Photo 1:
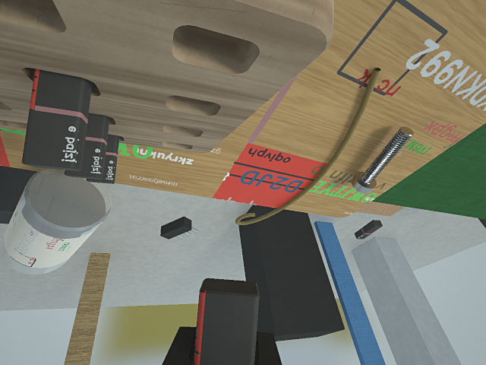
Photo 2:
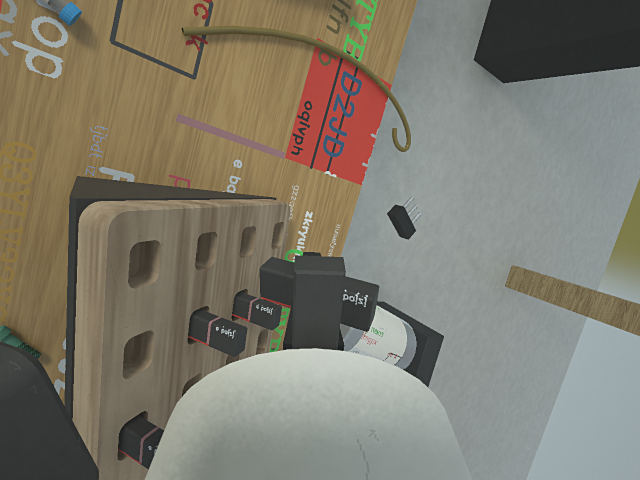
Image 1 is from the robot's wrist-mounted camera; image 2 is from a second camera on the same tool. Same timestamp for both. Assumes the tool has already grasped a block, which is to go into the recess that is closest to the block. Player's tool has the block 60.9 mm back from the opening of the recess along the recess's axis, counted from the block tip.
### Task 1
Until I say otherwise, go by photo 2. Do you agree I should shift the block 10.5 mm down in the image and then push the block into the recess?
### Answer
Not yet. Swing the block's rear end 3° towards the camera, pivoting on its leading end. Twist it 18° clockwise, as seen from its rear end. Then make that move, and push it straight in.
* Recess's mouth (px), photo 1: (214, 53)
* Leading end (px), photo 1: (230, 285)
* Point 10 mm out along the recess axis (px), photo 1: (212, 89)
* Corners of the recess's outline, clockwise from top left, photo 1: (175, 20), (265, 45), (243, 76), (170, 59)
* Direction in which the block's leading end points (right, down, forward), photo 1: [0.08, -1.00, 0.05]
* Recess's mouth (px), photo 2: (145, 263)
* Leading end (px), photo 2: (265, 277)
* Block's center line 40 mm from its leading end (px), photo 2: (362, 305)
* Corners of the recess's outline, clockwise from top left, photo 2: (130, 243), (161, 238), (158, 282), (127, 290)
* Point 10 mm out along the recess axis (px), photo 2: (161, 269)
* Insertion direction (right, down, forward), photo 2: [-0.90, -0.22, 0.36]
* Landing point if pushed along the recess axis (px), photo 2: (154, 242)
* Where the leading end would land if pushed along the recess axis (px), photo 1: (244, 69)
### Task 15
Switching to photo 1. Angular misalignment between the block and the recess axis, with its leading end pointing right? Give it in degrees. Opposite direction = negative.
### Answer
1
